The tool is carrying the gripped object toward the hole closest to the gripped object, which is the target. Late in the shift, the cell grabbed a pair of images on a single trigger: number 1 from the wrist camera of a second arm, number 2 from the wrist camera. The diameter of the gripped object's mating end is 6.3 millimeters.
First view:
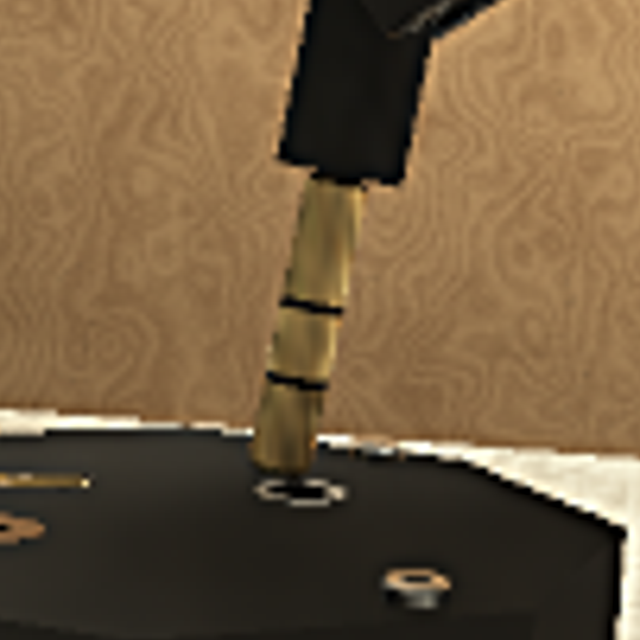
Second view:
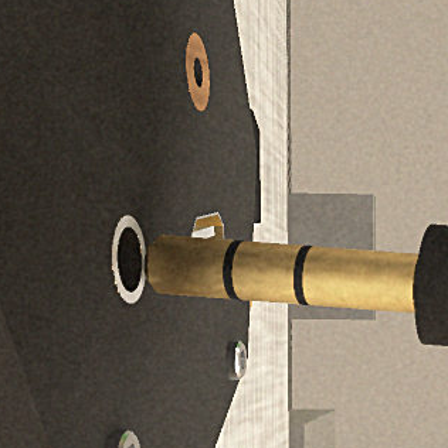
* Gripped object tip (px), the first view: [277, 473]
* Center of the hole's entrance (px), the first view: [300, 491]
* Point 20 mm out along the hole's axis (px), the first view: [309, 290]
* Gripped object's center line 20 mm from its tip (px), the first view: [318, 275]
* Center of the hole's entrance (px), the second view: [129, 259]
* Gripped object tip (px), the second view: [154, 263]
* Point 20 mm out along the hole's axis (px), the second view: [323, 261]
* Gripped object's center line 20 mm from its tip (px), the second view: [336, 277]
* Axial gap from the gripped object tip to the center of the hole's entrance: 1.7 mm
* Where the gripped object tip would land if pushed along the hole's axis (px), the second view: [138, 263]
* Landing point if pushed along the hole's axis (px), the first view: [277, 489]
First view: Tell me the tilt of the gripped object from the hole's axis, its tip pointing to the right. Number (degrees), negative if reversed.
-9
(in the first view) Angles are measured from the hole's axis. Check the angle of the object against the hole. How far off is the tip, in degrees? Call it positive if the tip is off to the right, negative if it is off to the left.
-9°
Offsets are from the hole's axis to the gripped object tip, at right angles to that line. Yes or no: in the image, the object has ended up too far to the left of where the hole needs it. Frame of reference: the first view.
Yes
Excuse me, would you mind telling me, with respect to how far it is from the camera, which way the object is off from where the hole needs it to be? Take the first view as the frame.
Too far from the camera
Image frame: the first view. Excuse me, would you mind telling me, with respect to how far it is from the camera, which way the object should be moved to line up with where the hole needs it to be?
Nearer the camera
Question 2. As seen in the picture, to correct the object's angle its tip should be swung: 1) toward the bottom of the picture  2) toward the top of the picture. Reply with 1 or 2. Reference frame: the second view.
1
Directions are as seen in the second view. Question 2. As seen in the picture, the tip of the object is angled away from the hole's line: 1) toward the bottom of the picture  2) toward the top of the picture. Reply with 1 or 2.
2
